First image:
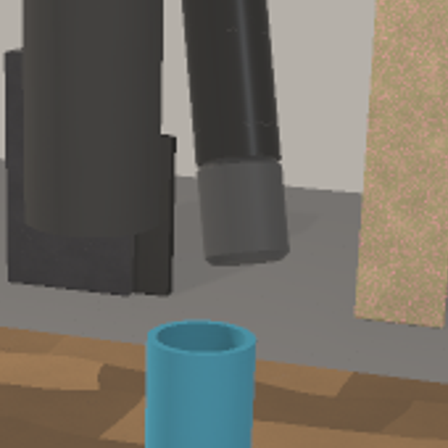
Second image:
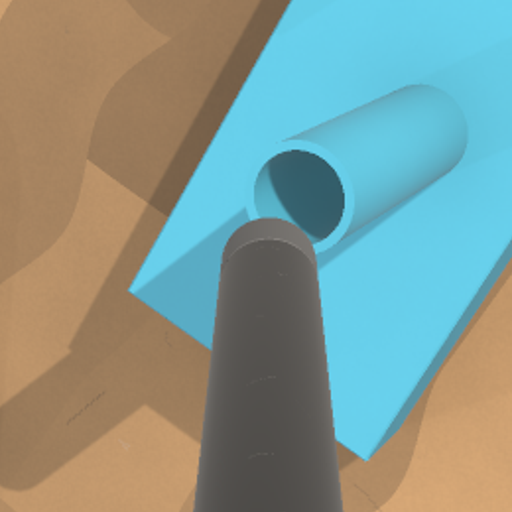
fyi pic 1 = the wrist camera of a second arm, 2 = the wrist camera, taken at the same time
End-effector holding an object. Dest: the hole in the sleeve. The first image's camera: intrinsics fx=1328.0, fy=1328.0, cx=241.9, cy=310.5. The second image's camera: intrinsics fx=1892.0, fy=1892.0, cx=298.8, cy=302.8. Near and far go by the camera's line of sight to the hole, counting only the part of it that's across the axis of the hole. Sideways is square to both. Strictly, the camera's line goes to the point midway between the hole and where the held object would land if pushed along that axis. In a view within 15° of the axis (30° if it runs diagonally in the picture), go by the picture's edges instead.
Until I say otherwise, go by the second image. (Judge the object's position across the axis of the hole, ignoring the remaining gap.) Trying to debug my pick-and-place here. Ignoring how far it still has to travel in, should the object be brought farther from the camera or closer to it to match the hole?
Closer
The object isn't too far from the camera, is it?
Yes, it is.
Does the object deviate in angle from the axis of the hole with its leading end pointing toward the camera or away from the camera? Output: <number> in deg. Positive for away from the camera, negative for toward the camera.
18.3
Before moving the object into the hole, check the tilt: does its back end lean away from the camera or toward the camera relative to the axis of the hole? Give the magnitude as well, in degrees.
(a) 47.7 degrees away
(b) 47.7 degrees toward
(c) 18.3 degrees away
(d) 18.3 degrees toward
d
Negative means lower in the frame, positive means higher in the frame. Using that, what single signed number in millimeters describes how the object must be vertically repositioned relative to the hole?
+5.5 mm
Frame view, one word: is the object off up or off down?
down
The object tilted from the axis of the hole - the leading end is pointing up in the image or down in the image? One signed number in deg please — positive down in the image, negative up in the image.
-10.5
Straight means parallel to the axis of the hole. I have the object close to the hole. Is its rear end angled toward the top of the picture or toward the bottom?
Bottom
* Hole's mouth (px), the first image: (201, 337)
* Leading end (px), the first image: (247, 262)
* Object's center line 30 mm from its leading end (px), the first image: (229, 58)
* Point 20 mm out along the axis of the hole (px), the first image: (206, 203)
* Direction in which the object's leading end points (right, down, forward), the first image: [0.09, 1.00, -0.04]
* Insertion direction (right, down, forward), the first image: [-0.04, 0.95, 0.30]
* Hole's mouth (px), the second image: (298, 197)
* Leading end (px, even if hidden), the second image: (268, 262)
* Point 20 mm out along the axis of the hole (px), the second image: (244, 227)
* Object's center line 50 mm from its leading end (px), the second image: (268, 366)
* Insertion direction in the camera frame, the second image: [0.35, -0.24, 0.91]
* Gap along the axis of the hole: 11.1 mm
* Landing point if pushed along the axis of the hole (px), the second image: (297, 245)
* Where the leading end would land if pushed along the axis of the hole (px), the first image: (244, 334)
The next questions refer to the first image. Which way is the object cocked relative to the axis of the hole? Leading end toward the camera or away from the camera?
Toward
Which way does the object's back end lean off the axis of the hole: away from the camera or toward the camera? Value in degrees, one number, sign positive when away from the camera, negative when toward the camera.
19.8
